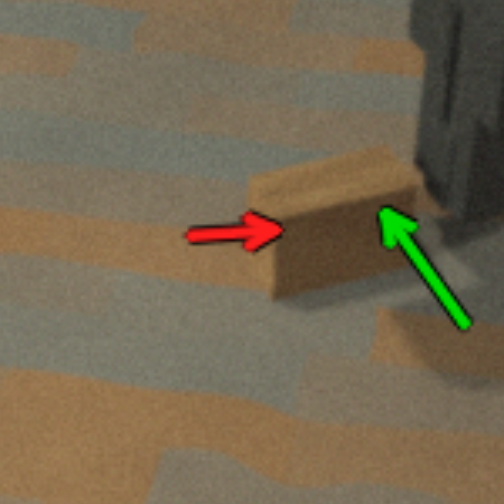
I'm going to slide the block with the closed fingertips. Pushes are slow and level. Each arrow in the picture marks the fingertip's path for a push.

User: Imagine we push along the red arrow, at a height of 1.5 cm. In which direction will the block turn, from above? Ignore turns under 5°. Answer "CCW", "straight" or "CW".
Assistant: straight
